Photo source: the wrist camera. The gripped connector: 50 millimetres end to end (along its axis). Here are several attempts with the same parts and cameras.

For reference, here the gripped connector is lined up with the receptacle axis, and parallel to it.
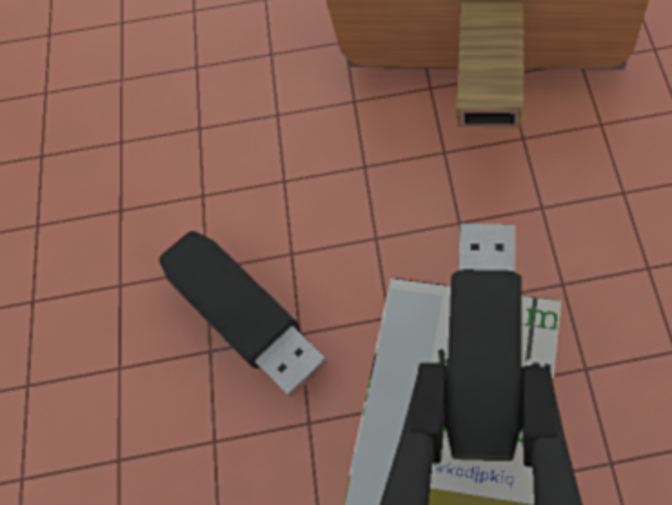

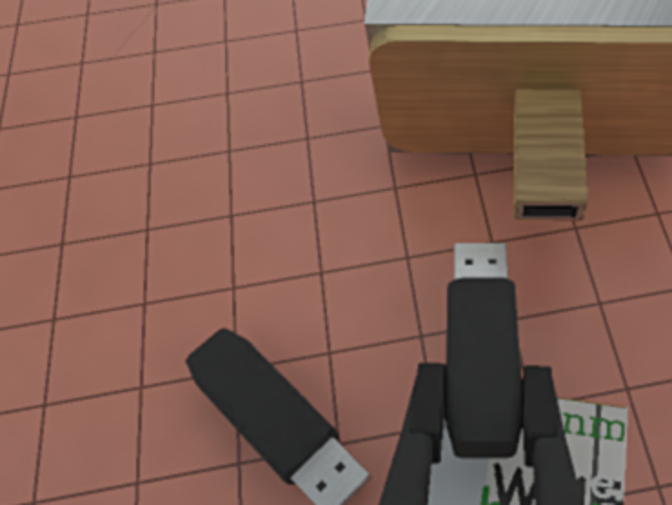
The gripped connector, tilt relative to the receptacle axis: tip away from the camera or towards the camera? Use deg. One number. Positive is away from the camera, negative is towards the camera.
10
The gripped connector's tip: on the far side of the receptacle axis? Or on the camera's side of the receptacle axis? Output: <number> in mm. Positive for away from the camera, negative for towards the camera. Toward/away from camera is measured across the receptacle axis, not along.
10
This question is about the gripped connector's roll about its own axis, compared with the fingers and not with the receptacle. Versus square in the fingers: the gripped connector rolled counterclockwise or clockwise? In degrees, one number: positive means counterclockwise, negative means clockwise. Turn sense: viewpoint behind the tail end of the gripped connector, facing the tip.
0
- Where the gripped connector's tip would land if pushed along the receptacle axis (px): (480, 234)
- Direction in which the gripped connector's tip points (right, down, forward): [0.00, -0.78, 0.62]

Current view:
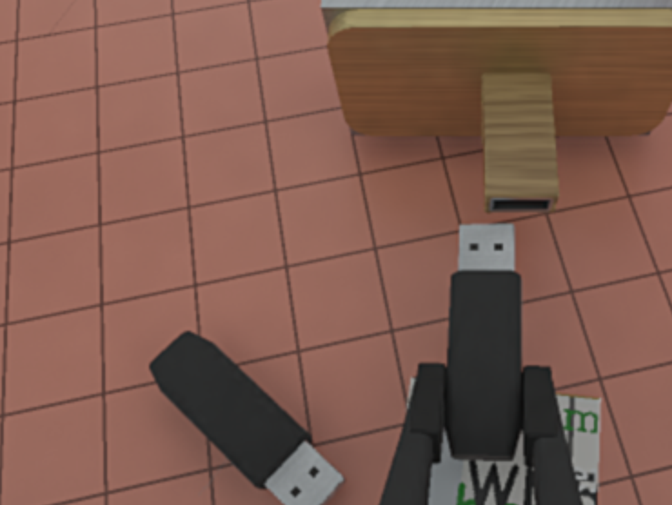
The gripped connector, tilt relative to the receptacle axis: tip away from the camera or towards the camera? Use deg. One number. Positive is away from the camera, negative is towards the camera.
-1
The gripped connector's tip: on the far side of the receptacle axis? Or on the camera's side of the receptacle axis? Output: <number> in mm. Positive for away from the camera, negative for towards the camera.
5
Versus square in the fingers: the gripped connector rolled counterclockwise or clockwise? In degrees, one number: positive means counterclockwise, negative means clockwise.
4
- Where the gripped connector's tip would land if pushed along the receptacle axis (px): (487, 216)
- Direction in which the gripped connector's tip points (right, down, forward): [0.04, -0.92, 0.39]
